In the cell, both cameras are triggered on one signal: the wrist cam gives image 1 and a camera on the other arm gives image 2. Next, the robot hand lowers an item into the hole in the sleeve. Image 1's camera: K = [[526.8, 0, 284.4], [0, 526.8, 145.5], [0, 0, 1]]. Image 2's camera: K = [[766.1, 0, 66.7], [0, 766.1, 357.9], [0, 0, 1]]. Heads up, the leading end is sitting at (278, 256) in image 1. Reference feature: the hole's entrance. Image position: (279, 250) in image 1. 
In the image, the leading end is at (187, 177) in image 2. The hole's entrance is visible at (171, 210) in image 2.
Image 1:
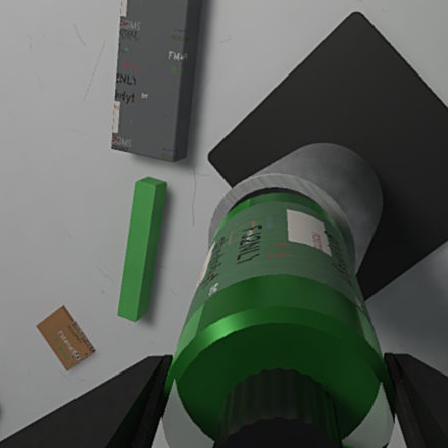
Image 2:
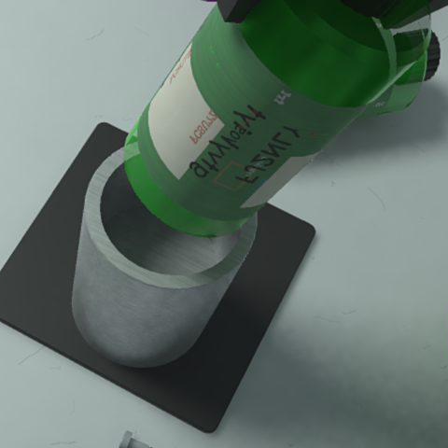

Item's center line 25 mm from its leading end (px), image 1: (278, 294)
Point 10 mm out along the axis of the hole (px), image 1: (269, 261)
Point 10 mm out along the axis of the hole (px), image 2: (177, 192)
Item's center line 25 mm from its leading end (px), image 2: (233, 122)
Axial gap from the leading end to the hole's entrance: 12 mm
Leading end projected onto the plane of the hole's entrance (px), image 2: (179, 199)
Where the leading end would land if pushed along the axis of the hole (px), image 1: (289, 243)

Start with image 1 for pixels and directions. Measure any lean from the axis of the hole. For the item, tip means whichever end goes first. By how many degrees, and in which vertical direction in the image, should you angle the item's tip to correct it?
2.2° down

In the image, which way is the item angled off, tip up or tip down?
Tip up

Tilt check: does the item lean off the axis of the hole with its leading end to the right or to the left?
Left

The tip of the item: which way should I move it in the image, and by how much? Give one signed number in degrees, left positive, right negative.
-17.7°

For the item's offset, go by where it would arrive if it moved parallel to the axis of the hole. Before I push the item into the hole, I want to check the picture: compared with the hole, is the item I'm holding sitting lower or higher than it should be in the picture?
higher

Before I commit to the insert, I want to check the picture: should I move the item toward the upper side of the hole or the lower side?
Move it toward the lower side in the picture.

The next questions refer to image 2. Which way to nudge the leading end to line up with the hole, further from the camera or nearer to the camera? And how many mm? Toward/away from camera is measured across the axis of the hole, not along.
4 mm nearer

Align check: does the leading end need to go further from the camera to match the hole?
No
